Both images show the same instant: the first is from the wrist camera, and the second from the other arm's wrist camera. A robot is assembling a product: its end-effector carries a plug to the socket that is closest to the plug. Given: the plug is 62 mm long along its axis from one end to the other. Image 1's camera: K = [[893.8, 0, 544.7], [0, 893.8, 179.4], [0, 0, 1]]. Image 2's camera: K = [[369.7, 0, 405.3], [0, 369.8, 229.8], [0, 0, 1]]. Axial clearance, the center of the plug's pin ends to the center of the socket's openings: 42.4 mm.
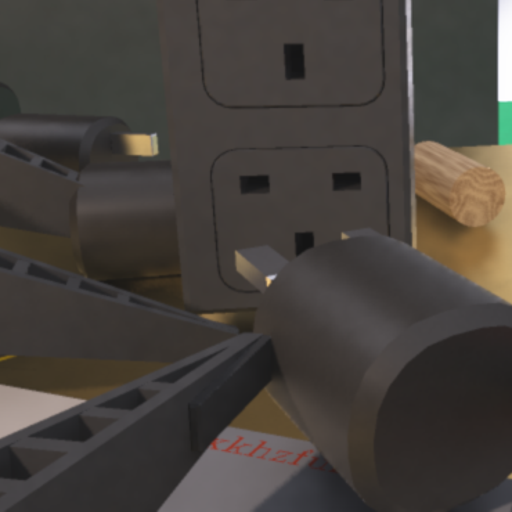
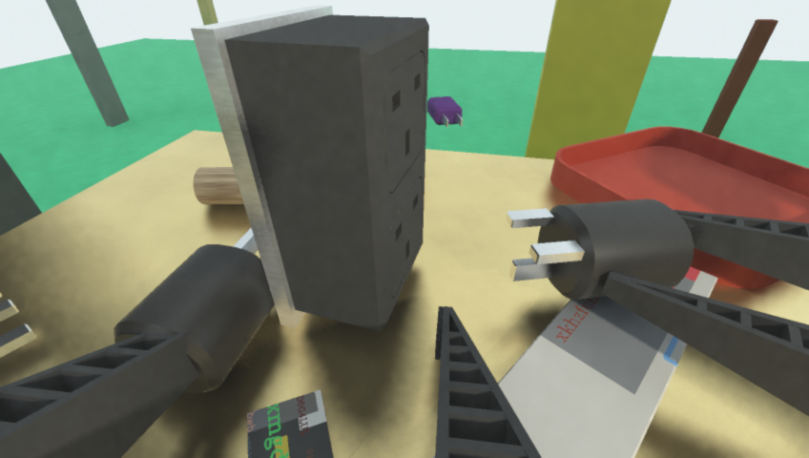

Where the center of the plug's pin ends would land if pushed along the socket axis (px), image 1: (317, 230)
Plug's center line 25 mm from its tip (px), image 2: (575, 250)
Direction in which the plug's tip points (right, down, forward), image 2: [-0.99, 0.07, -0.14]
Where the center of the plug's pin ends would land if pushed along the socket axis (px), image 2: (410, 236)
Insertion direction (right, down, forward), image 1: [-0.19, -0.24, 0.95]
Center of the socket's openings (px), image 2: (407, 235)
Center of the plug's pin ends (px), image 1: (306, 291)
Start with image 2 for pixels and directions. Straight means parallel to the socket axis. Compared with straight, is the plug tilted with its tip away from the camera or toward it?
It's tilted with its tip toward the camera.
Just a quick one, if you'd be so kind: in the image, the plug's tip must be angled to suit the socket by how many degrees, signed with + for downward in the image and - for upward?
-14.7°
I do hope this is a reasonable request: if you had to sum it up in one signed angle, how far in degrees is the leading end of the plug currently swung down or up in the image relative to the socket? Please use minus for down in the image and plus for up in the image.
-14.7°
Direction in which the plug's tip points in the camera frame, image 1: [-0.60, -0.22, 0.77]
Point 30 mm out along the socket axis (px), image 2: (482, 249)
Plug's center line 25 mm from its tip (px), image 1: (360, 334)
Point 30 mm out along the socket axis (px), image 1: (293, 258)
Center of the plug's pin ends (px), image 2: (515, 255)
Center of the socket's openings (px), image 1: (303, 219)
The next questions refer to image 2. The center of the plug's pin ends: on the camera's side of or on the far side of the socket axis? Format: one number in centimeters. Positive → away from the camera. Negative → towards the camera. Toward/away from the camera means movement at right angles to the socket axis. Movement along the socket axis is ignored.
0.44
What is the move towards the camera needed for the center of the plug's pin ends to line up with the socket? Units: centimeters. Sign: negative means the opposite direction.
0.44
